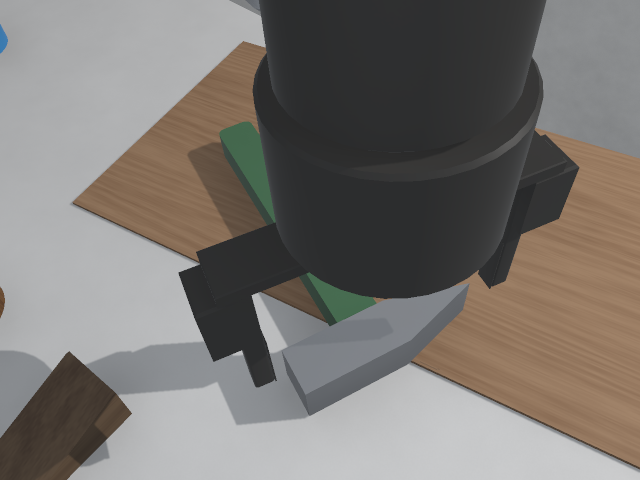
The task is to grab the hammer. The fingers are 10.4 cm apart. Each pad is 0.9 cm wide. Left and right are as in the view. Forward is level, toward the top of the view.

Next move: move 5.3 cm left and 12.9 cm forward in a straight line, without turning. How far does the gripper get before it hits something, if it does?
All the way
